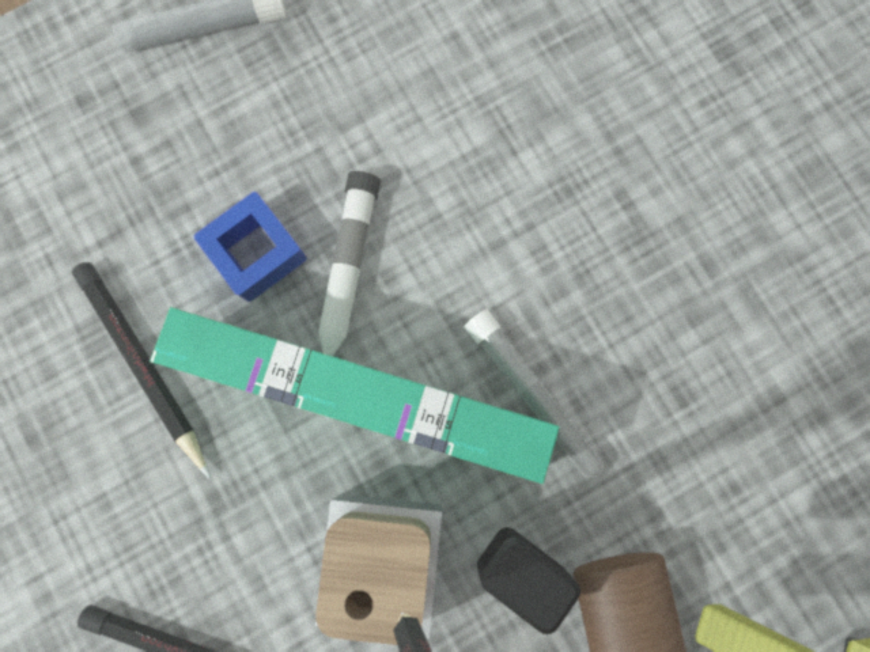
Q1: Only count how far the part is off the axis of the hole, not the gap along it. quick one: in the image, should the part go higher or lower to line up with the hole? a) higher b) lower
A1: a
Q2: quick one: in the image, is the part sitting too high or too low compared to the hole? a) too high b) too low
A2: b
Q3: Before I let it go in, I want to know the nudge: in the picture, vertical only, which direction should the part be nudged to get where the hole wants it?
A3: Up
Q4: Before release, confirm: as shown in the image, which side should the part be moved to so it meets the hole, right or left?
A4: Left
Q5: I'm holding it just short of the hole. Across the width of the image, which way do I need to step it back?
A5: To the left.
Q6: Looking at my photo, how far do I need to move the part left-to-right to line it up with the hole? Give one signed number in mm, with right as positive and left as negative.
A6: -16.9 mm
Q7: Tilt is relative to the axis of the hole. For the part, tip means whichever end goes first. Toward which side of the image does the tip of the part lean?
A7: Left
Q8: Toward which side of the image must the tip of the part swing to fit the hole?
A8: Right
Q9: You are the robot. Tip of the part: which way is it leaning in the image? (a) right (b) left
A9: b
